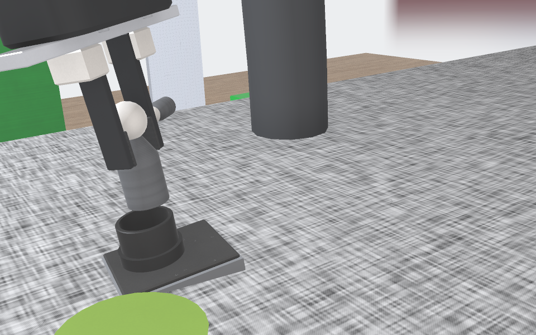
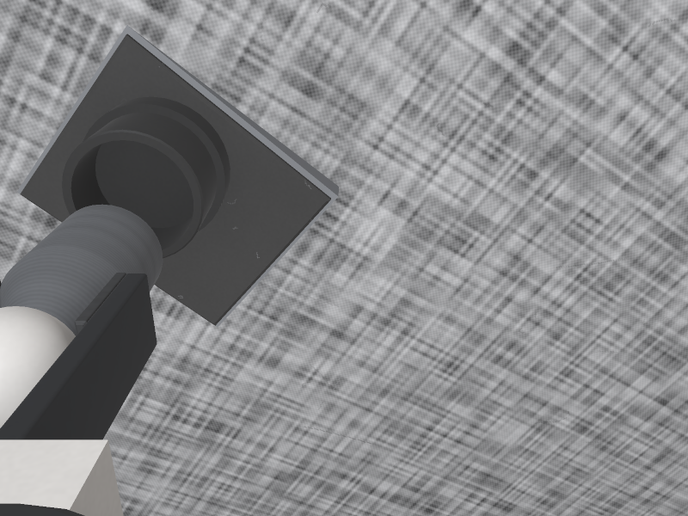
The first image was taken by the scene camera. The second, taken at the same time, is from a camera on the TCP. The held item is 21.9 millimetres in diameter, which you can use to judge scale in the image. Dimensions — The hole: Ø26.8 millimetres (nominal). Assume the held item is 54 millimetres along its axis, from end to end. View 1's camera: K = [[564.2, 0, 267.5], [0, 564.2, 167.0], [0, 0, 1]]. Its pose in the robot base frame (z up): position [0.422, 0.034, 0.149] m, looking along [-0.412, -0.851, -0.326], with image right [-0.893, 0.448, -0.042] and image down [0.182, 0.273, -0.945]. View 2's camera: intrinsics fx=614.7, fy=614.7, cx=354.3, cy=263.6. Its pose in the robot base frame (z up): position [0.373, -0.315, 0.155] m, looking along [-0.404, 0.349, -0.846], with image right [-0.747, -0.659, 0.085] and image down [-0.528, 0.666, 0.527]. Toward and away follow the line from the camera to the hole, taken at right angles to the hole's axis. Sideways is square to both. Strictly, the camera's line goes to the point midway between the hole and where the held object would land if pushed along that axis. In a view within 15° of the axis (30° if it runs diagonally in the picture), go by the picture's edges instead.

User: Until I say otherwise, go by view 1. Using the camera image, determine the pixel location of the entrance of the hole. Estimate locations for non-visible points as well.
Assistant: x=144, y=218
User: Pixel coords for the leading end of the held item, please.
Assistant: x=148, y=202
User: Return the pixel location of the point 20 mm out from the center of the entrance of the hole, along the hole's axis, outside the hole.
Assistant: x=135, y=184
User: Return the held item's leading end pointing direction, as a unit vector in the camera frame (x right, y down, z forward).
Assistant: [0.18, 0.93, 0.32]
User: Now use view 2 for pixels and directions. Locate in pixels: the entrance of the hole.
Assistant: x=132, y=199
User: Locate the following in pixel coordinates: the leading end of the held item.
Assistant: x=110, y=252
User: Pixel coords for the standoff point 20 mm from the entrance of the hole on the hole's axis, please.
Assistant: x=99, y=237
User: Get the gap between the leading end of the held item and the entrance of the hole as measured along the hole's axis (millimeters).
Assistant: 11.2 mm
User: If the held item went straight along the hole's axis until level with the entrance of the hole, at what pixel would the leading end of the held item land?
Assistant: x=128, y=230
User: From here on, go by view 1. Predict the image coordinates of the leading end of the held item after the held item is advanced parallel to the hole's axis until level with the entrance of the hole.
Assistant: x=153, y=221
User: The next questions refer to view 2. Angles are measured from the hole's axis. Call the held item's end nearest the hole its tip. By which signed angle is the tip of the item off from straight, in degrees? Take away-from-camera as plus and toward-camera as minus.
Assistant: +3°
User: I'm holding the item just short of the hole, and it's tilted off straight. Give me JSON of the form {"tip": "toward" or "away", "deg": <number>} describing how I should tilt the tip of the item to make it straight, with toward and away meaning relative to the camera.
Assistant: {"tip": "toward", "deg": 3}
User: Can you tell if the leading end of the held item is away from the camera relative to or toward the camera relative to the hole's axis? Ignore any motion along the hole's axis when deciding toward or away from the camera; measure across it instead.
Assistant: away
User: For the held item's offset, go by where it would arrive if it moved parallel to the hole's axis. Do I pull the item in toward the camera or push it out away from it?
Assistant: Pull it in toward the camera, 7.2 mm.
